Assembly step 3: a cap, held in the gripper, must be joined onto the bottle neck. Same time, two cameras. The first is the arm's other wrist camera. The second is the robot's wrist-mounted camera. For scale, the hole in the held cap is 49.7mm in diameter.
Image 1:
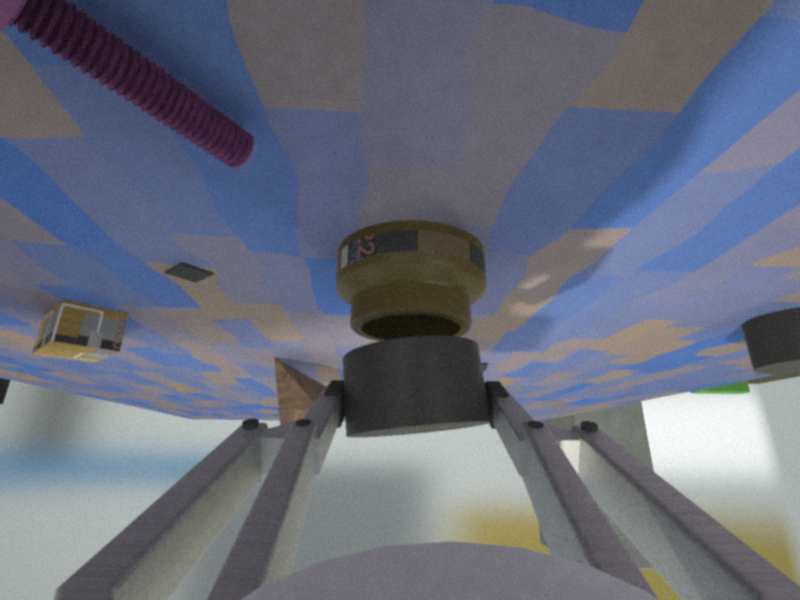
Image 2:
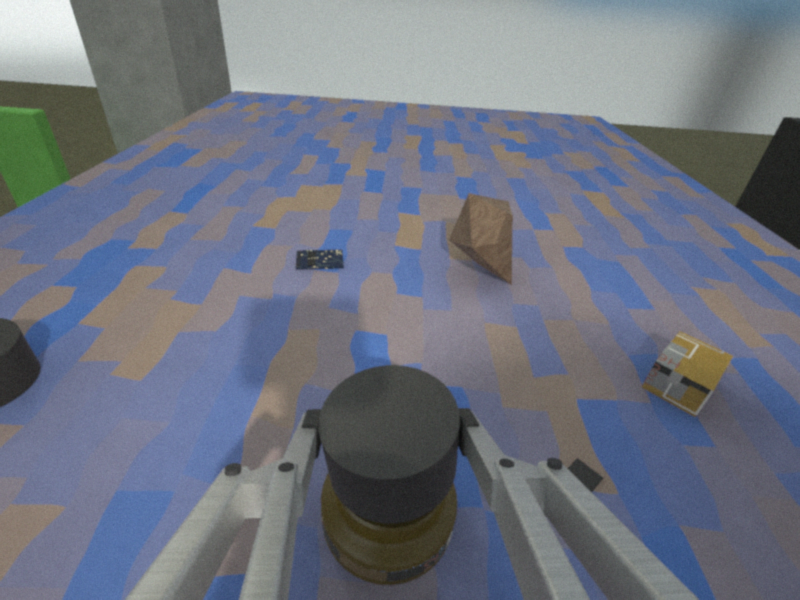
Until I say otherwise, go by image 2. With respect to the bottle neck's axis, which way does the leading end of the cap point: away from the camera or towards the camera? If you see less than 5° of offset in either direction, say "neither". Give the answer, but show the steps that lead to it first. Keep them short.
If it were straight, the cap would be seen about 34° from end-on
It's seen about 34° from end-on
Its tail end leans 34 - 34 = 0°
Answer: neither

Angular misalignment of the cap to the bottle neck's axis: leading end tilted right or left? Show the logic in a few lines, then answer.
Leading end at (392, 459)
20 mm back along its center line: (390, 429)
If it were straight, that would be at (395, 429)
The difference has a component of 5.1 px left
At about 2.58 px/mm, that's 5.1 / 2.58 = 2.0 mm
Its tail end leans asin(2.0 / 20) = 6° that way, so its leading end points right
Answer: right

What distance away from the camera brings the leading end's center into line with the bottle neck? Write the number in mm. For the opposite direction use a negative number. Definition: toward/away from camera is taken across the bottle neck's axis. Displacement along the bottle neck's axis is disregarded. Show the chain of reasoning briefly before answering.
Image 2: leading end at (392, 459), bottle neck at (391, 473)
Image 1: leading end at (410, 353), bottle neck at (410, 329)
Let g be the gap along the axis, d the offset away from image 2's camera, and s the offset to the right in image 2
s ≈ 0.1 mm
In image 2 it looks 5.2 mm out along the axis: 0.54 g + 0.84 d = 5.2
In image 1 it looks 9.4 mm out along the axis: 0.96 g + 0.27 d - 0.04 s = 9.4
Solving: g = 9.8 mm, d = -0.1 mm
Answer: 0.1
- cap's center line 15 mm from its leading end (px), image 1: (414, 392)
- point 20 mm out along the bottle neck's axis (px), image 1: (410, 380)
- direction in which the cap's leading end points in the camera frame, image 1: [-0.09, -0.94, 0.34]
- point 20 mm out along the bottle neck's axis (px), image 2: (393, 444)
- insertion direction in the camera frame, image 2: [-0.06, 0.81, 0.58]
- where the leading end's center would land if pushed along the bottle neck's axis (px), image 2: (391, 473)
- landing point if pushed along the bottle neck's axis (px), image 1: (410, 329)
